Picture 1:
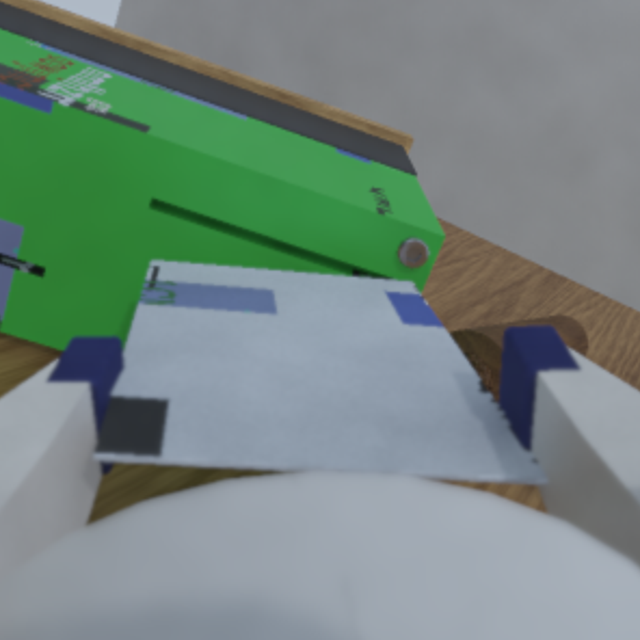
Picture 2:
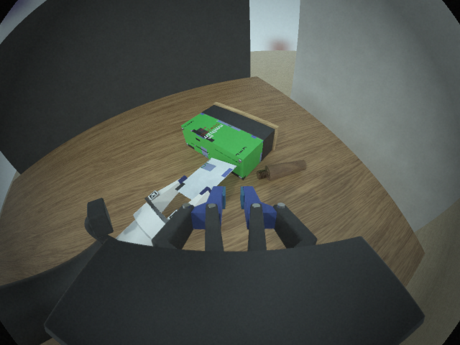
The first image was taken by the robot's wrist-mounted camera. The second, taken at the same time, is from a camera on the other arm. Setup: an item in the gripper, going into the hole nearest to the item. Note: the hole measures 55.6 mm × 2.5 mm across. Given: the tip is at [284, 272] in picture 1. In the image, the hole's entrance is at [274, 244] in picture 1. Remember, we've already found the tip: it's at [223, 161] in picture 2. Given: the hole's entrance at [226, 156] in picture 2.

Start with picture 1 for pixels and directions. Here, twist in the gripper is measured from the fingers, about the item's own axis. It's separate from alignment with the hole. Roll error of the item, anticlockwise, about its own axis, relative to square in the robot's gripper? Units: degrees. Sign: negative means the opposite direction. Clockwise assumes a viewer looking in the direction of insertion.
-7.6
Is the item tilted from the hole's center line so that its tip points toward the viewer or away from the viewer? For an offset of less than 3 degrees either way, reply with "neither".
Away
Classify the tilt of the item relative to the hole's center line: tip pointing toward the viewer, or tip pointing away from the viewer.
Away
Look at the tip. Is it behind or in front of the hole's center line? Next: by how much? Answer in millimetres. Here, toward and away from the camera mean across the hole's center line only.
2.3 mm behind
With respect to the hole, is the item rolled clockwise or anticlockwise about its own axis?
Anticlockwise
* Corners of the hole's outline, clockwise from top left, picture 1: [151, 197], [395, 279], [391, 289], [148, 208]
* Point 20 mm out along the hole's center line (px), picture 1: [271, 274]
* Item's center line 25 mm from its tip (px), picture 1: [292, 310]
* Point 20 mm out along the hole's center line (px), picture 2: [218, 163]
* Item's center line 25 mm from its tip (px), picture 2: [213, 170]
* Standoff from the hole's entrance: 11.8 mm
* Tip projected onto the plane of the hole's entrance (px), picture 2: [228, 157]
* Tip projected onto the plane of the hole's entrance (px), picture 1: [285, 255]
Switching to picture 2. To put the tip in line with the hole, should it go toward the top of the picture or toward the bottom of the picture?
Up
